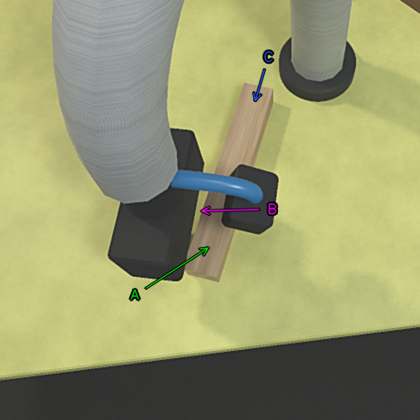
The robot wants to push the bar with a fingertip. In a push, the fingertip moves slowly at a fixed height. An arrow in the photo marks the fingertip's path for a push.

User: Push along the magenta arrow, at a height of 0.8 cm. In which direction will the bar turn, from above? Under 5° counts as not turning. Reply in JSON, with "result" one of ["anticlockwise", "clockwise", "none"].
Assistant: {"result": "clockwise"}
